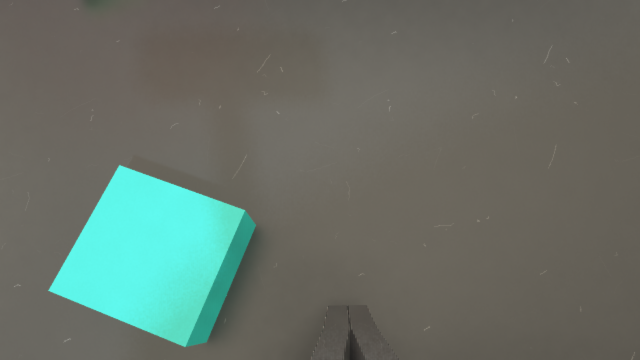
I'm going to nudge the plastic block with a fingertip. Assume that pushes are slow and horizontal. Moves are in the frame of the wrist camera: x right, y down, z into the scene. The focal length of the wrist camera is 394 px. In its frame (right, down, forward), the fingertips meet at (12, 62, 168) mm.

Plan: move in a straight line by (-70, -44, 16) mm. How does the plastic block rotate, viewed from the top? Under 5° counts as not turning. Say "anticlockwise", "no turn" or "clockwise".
anticlockwise
